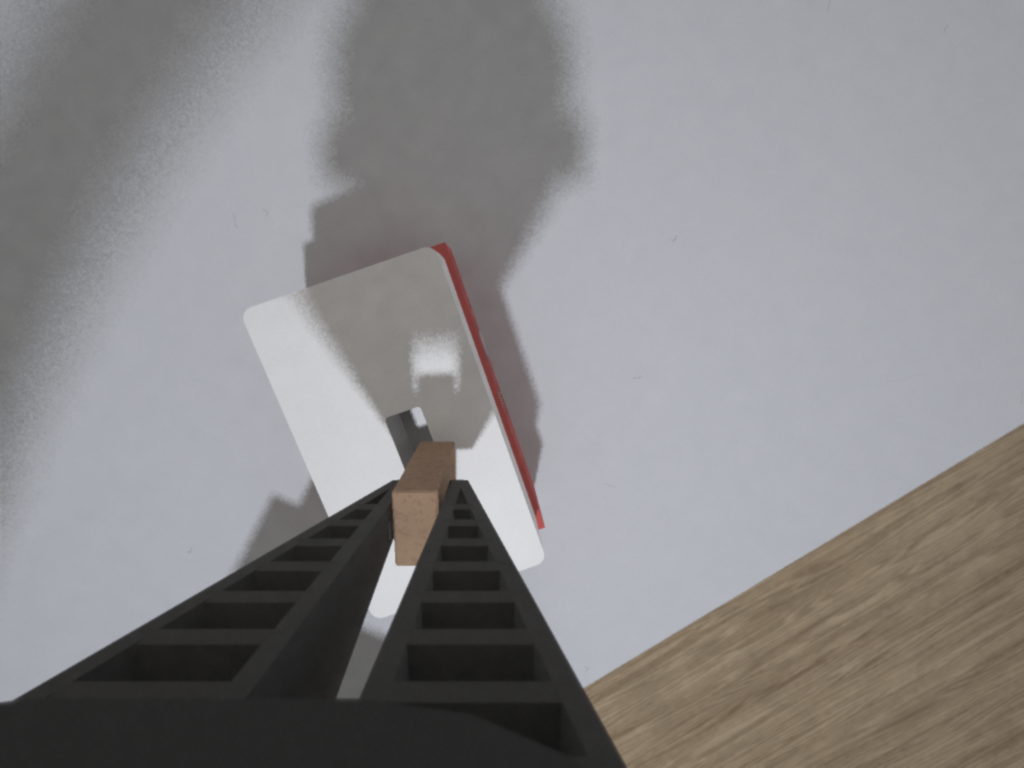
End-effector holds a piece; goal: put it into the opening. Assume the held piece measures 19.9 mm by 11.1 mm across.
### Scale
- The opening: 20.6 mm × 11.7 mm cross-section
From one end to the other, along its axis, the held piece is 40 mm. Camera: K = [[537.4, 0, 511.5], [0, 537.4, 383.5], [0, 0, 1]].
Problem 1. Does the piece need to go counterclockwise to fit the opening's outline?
Yes
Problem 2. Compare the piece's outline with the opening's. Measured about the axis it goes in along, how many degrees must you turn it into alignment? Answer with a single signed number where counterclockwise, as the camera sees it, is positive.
+19 degrees
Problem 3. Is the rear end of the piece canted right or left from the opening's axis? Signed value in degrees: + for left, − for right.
+3
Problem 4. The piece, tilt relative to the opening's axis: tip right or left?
right
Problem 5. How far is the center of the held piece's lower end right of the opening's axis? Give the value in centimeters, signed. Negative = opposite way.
+1.00
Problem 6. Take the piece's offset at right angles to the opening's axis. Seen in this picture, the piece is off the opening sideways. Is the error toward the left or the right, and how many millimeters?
Toward the right, 10.0 mm
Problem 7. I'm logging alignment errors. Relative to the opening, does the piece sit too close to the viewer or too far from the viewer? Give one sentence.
It sits too far from the viewer.
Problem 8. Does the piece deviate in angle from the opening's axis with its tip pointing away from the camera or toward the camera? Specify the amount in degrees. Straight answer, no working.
2° toward
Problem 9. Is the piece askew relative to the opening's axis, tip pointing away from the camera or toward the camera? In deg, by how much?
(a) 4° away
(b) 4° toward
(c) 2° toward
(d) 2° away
c
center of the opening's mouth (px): (413, 442)
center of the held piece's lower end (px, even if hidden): (438, 471)
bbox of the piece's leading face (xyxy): [421, 442, 454, 499]
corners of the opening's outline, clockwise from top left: (384, 418), (420, 406), (442, 465), (407, 477)
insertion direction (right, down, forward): [-0.06, -0.18, 0.98]
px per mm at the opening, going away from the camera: 3.1
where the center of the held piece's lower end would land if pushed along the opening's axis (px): (438, 470)
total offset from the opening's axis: 1.20 cm
